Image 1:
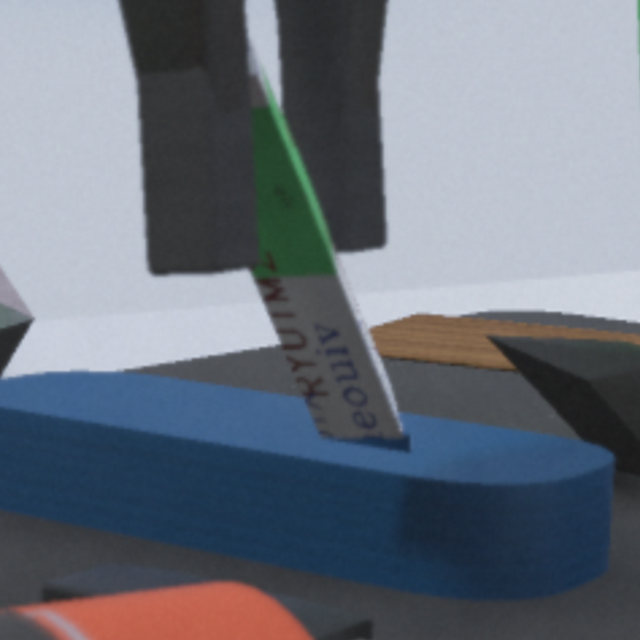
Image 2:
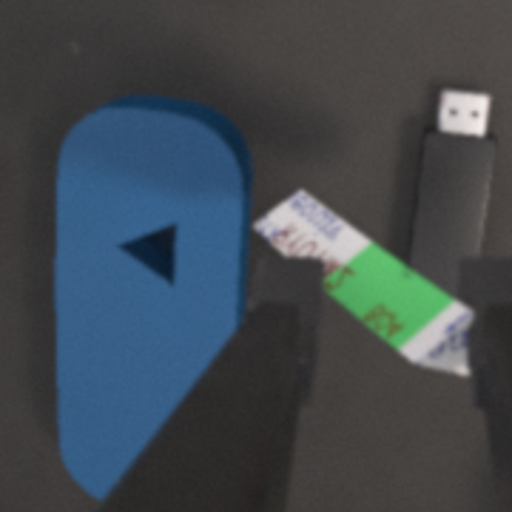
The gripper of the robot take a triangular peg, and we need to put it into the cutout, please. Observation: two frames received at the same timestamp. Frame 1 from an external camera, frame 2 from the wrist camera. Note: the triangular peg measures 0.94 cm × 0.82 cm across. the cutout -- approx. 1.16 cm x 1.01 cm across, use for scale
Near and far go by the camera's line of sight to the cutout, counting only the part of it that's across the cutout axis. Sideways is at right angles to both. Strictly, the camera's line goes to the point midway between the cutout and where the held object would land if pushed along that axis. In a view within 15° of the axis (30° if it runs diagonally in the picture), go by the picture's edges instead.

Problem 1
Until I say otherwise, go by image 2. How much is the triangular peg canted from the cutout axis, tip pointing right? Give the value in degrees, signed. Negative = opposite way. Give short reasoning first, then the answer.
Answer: Tip at x=284, y=219
30 mm back along its center line: x=392, y=306
If it were straight, that would be at x=260, y=291
The difference has a component of 127.5 px right
At about 7.84 px/mm, that's 127.5 / 7.84 = 16.3 mm
Its tail end leans asin(16.3 / 30) = 33° that way, so its tip points left
Final answer: -33

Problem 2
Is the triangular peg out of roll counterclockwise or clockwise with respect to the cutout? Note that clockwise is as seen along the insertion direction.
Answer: counterclockwise

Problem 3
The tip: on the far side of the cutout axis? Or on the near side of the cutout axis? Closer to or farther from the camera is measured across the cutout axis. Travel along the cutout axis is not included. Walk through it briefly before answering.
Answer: Image 2: tip at x=284, y=219, cutout at x=155, y=252
Image 1: tip at x=371, y=420, cutout at x=380, y=441
Let g be the gap along the axis, d the offset away from image 2's camera, and s the offset to the right in image 2
s ≈ 15.8 mm
In image 2 it looks -15.8 mm out along the axis: 0.41 g + 0.9 d - 0.11 s = -15.8
In image 1 it looks 2.1 mm out along the axis: 0.98 g + 0.15 d - 0.12 s = 2.1
Solving: g = 7.0 mm, d = -18.8 mm
Final answer: near side

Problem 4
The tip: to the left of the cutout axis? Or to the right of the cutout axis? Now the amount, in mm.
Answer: 15.8 mm right
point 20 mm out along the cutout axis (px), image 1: x=388, y=261
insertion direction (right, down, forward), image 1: [-0.04, 0.99, 0.11]
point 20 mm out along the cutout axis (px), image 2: x=124, y=296
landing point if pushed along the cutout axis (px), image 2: x=289, y=207
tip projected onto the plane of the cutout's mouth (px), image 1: x=368, y=486
